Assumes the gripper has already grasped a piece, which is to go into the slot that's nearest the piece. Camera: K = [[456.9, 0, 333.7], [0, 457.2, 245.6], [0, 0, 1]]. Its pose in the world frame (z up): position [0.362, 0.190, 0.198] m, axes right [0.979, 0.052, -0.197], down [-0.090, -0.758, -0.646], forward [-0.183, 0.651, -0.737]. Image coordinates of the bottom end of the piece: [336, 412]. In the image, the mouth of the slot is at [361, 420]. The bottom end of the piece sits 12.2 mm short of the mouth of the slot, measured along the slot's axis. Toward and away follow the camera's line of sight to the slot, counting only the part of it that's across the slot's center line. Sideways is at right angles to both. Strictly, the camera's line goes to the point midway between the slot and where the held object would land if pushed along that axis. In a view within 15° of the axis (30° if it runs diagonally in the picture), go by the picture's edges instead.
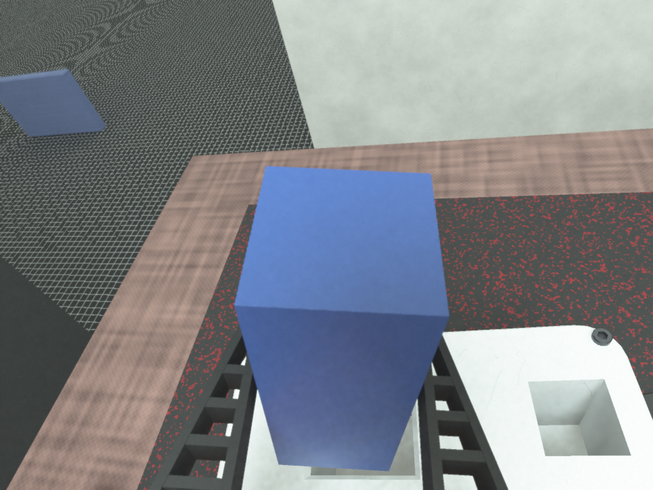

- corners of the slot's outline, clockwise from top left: [317, 375], [409, 371], [415, 474], [309, 473]
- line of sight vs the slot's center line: 22°
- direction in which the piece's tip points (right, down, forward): [-0.01, 0.65, 0.76]
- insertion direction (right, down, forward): [0.20, 0.65, 0.74]
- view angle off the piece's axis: 20°
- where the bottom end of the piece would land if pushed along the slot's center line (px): [343, 428]

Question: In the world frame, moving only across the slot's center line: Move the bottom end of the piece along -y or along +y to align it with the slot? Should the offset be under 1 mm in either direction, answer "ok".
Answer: +y

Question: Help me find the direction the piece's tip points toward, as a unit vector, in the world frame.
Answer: [-0.21, 0.01, -0.98]

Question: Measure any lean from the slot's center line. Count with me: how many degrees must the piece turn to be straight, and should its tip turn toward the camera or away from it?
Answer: 6 degrees, toward the camera.

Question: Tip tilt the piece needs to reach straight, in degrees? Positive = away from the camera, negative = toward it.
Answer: -6°

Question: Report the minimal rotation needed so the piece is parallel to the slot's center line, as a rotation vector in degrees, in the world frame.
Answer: [0, -12, 0]

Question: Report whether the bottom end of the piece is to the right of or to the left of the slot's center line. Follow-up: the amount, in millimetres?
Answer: 5.9 mm left

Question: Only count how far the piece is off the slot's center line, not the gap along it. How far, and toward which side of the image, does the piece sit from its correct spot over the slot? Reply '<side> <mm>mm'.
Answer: left 5.9mm

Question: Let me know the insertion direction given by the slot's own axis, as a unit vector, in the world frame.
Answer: [0.00, 0.00, -1.00]

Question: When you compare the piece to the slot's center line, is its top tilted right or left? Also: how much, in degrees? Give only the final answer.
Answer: 11° right

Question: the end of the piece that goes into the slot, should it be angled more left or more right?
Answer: right

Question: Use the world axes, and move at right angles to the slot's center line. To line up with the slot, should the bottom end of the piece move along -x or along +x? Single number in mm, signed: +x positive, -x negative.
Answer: +5.4
